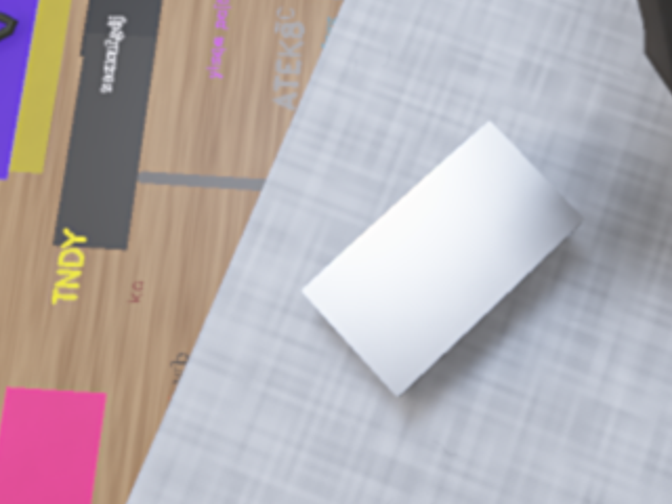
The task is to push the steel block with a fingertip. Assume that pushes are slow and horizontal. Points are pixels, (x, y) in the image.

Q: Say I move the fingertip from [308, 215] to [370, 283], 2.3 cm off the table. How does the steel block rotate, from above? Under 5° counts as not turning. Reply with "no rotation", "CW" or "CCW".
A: CCW
